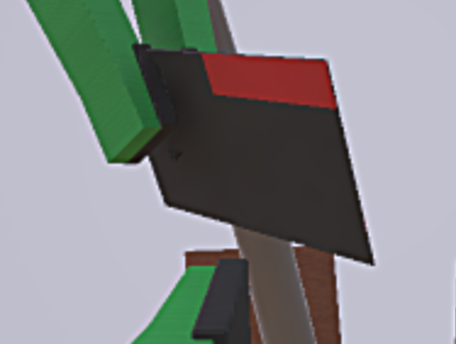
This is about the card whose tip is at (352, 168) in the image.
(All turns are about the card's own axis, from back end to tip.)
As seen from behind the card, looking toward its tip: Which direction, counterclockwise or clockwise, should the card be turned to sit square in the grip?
counterclockwise

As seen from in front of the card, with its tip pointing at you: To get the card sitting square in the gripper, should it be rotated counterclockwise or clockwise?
clockwise

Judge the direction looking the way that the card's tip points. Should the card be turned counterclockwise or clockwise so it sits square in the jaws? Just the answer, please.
counterclockwise
